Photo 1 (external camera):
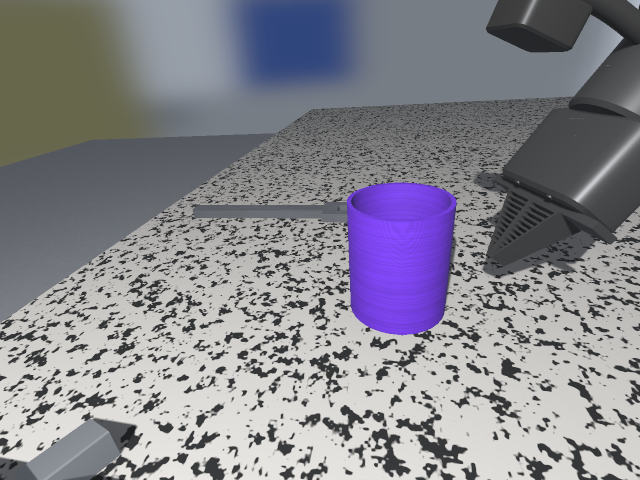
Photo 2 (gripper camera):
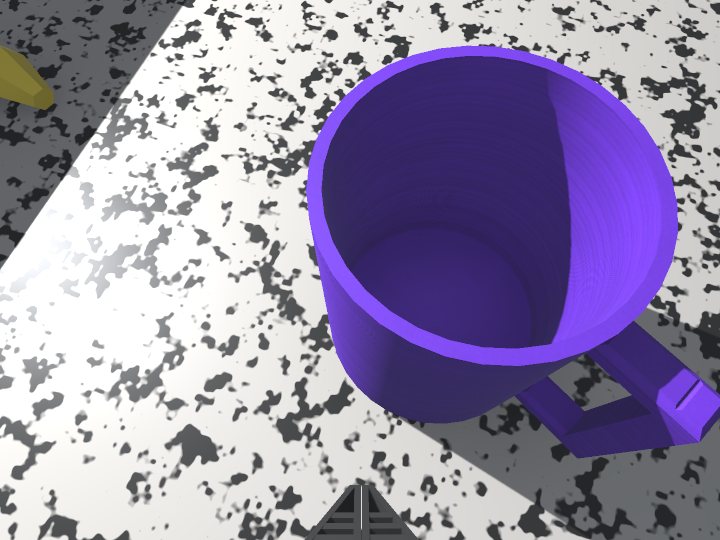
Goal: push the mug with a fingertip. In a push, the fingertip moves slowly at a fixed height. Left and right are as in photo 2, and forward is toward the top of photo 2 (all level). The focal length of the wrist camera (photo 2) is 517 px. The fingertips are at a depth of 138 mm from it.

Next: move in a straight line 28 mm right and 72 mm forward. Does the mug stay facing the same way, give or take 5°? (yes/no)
no

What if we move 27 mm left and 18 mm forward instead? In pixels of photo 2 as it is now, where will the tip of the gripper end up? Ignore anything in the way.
[265, 441]

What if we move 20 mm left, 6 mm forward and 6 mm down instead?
[289, 488]

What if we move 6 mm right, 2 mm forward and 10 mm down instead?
[381, 500]

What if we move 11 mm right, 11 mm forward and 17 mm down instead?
[396, 467]

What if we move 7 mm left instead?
[333, 511]

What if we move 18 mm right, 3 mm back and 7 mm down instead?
[426, 522]
